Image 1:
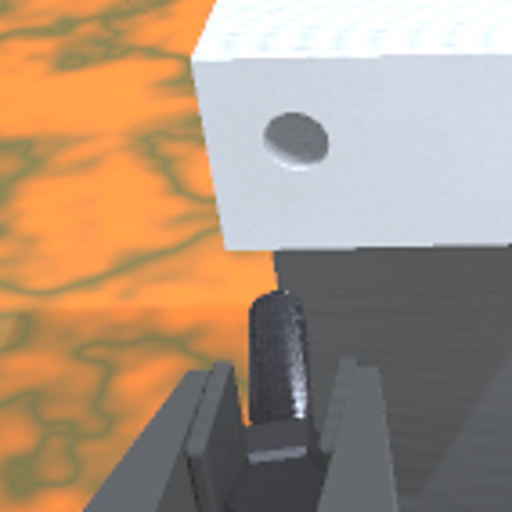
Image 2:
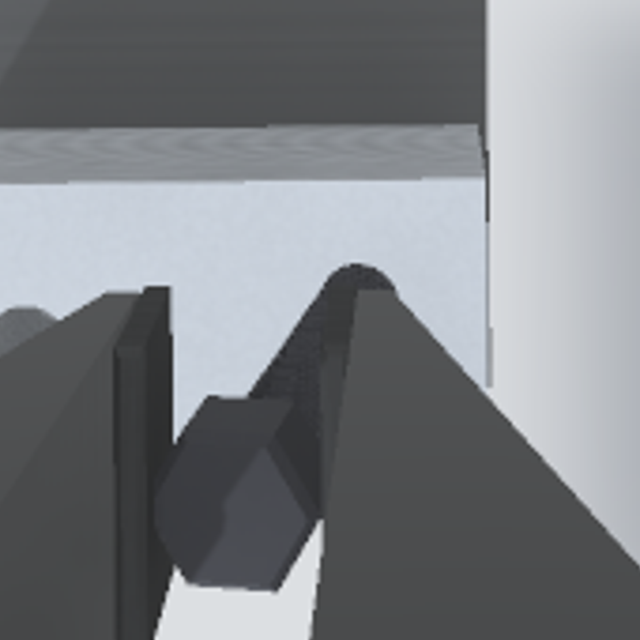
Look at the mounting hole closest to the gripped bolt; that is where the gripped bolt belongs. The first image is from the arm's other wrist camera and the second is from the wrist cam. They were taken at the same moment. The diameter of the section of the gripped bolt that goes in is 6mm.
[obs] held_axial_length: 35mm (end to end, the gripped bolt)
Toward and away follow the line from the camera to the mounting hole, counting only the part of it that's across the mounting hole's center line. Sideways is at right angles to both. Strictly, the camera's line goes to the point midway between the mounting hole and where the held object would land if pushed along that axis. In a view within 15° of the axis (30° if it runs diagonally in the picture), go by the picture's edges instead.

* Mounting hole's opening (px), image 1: (296, 141)
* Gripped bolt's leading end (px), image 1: (276, 314)
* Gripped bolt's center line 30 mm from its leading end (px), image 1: (283, 466)
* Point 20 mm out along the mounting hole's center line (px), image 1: (265, 235)
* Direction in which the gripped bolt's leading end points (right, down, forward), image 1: [-0.20, -0.49, 0.85]
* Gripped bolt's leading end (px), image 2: (361, 301)
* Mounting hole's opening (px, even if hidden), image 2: (367, 345)
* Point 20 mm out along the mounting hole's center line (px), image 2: (361, 423)
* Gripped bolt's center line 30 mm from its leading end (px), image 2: (252, 475)
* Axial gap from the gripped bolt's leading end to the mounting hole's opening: 20.6 mm
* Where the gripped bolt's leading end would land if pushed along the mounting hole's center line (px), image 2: (367, 235)
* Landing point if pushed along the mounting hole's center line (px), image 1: (306, 214)
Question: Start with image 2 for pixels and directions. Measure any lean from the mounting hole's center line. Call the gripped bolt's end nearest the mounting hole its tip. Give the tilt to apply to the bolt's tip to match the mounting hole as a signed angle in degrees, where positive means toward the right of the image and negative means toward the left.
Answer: -11°
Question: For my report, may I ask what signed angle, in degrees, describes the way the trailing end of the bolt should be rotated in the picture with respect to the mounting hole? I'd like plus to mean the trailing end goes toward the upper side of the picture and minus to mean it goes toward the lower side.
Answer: +5°
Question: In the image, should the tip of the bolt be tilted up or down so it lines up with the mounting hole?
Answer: down
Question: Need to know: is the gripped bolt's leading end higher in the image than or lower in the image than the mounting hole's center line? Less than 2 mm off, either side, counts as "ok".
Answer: Higher
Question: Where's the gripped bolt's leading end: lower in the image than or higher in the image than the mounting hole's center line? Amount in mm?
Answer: Higher, 9.2 mm
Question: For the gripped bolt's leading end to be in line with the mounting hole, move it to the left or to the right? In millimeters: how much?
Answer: 0.0 mm
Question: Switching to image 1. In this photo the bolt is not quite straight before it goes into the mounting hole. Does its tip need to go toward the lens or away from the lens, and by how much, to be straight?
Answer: Toward the lens, 9°
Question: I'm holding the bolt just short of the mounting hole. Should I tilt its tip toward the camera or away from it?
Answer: Toward the camera.
